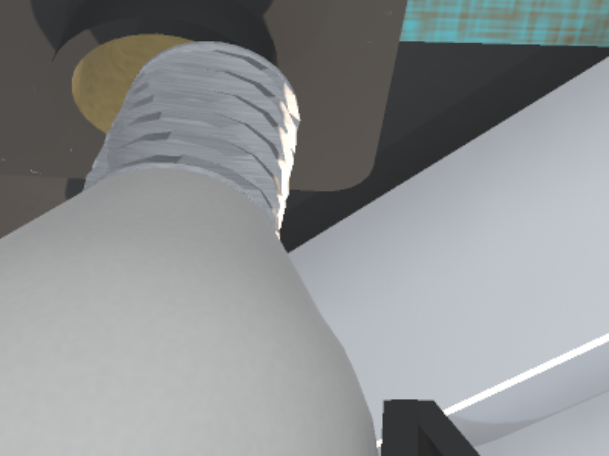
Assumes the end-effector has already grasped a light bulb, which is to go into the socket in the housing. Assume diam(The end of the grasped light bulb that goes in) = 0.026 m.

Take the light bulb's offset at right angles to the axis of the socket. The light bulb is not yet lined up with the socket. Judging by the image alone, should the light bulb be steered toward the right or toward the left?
Toward the left
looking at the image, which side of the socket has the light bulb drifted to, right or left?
right
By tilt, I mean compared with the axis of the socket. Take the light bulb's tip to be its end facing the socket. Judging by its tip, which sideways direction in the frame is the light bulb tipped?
Right
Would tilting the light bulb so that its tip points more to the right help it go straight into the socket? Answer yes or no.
no
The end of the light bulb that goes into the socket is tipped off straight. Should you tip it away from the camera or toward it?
toward
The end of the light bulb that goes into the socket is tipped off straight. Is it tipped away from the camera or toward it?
away
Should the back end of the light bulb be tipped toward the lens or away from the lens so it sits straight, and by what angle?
Away from the lens, 8°
